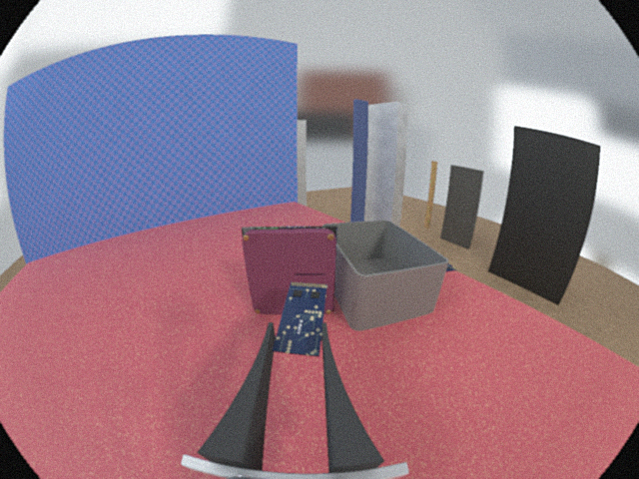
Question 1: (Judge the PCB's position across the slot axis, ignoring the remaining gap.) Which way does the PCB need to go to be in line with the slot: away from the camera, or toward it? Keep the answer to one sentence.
It needs to go away from the camera.
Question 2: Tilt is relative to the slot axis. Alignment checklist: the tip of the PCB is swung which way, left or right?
right
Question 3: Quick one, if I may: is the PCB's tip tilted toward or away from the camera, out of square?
Toward
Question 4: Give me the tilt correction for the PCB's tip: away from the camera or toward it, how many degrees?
Away from the camera, 10°
